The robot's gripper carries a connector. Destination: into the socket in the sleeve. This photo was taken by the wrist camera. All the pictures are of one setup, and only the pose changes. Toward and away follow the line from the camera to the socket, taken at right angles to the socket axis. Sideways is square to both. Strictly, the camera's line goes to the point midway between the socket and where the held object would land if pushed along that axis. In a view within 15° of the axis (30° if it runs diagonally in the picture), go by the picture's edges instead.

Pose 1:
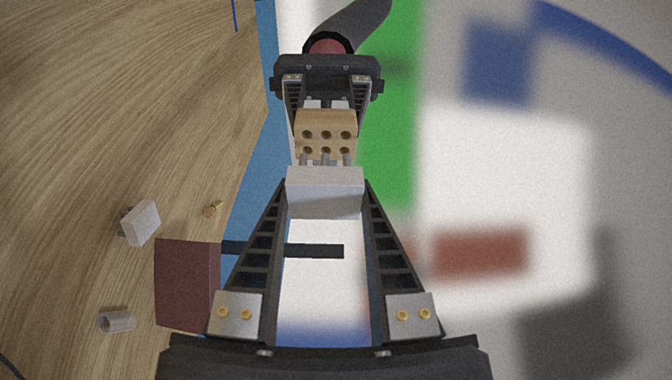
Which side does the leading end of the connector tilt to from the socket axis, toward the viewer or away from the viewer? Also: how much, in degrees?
0°
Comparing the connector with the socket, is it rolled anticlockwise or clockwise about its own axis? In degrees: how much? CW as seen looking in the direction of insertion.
0°
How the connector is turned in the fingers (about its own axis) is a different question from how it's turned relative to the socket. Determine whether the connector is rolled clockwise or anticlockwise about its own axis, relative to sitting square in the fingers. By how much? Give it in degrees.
0°
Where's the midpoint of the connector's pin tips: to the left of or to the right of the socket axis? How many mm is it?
0 mm
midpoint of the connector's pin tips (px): (325, 164)
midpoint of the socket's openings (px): (325, 143)

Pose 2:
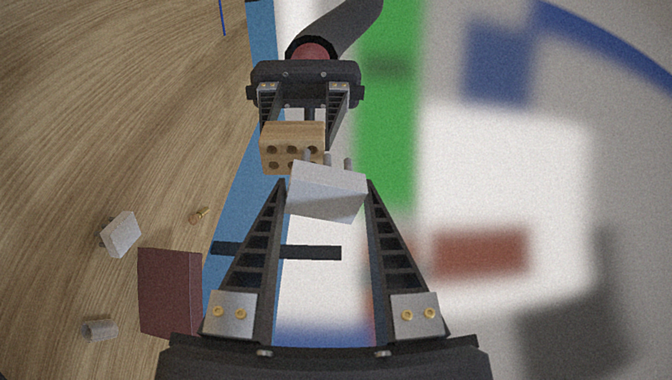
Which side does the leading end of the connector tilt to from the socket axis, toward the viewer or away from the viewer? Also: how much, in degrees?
0°
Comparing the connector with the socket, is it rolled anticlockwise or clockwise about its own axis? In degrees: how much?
clockwise, 14°
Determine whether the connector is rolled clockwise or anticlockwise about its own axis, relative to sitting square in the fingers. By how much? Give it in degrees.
clockwise, 14°
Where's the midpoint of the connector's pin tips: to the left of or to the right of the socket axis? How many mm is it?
right, 19 mm
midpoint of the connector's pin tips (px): (324, 164)
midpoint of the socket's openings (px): (292, 158)

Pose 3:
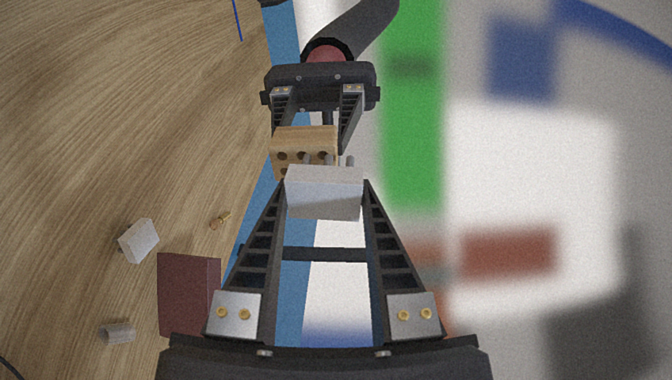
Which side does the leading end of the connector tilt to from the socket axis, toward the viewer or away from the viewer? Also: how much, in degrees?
away, 3°
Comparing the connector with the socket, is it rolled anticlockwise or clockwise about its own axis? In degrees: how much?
clockwise, 3°
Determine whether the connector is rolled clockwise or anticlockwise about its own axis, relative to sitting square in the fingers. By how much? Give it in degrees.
anticlockwise, 1°
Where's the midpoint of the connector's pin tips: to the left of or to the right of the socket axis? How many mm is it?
right, 15 mm
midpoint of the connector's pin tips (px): (328, 166)
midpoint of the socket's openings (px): (303, 164)

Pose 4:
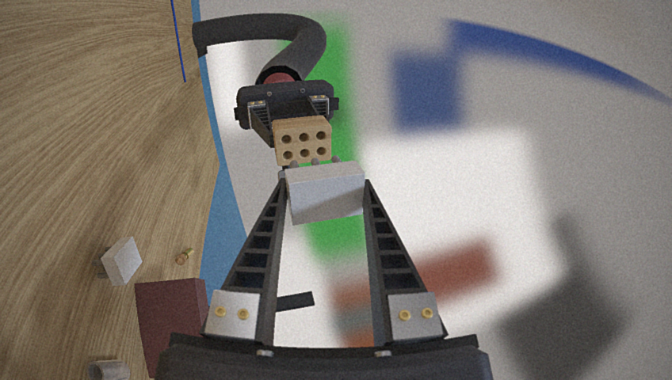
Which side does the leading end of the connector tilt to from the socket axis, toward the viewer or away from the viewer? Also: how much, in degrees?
0°
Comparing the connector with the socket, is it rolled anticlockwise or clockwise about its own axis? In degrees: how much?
0°
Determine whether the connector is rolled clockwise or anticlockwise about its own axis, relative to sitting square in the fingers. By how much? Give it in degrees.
anticlockwise, 1°
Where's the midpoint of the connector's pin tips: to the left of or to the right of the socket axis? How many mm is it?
0 mm
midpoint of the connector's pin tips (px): (315, 170)
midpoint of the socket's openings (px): (304, 145)

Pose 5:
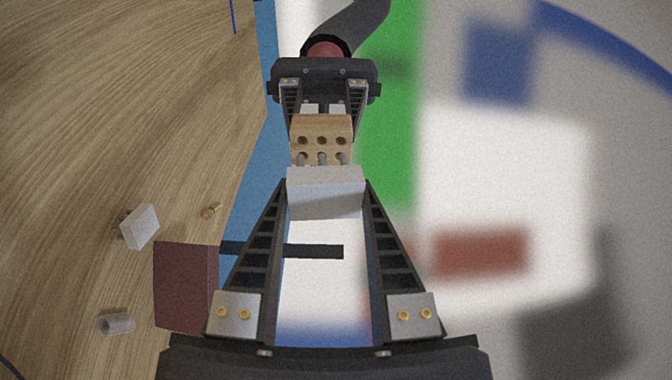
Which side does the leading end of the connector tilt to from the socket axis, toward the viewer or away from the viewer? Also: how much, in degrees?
away, 1°
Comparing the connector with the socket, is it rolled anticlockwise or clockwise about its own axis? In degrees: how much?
clockwise, 1°
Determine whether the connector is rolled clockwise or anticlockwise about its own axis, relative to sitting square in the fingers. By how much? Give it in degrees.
clockwise, 1°
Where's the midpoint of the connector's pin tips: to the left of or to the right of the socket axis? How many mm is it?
right, 1 mm
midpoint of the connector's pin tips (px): (321, 165)
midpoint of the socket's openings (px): (320, 149)

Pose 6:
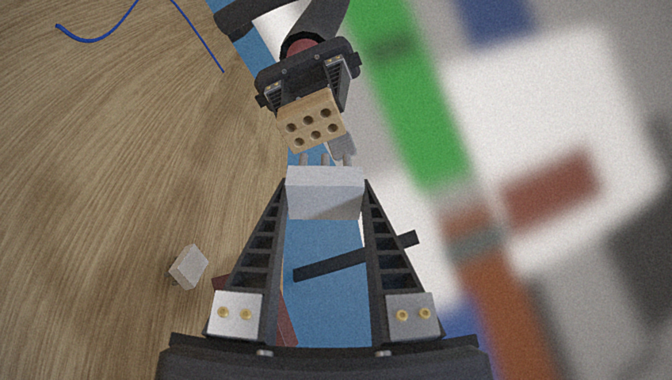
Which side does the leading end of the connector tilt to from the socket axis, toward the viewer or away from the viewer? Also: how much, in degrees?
toward, 2°
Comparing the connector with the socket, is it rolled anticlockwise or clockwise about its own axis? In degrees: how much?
clockwise, 23°
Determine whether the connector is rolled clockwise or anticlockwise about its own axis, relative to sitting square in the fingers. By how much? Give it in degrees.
0°
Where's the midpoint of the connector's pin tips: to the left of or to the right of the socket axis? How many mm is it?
right, 5 mm
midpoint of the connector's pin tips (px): (325, 164)
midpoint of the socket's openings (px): (311, 128)

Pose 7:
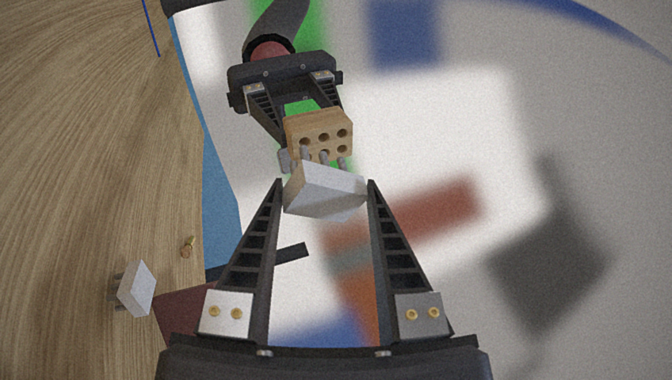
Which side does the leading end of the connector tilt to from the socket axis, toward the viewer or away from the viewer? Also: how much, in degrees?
toward, 3°
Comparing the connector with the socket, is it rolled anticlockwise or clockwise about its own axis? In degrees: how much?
clockwise, 31°
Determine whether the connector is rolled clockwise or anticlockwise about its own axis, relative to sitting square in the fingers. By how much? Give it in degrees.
clockwise, 30°
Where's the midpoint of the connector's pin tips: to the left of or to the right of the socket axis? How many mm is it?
left, 8 mm
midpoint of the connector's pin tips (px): (317, 161)
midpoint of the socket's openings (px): (323, 146)

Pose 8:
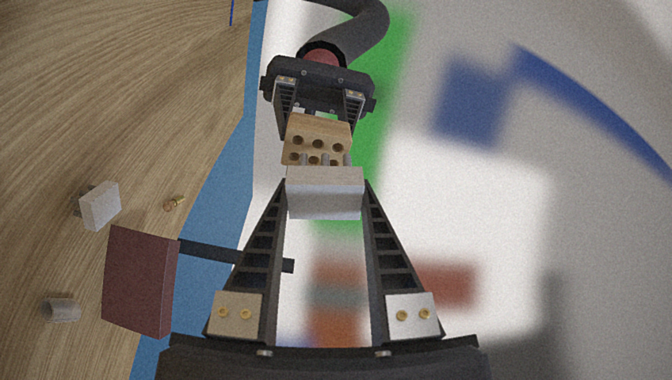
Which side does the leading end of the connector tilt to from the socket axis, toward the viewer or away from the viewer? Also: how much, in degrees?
toward, 3°
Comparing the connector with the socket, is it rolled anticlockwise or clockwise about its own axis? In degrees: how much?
anticlockwise, 12°
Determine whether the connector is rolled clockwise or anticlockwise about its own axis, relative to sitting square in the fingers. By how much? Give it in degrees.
0°
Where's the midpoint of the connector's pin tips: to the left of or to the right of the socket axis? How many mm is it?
right, 6 mm
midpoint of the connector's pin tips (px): (325, 164)
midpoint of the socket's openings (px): (315, 152)
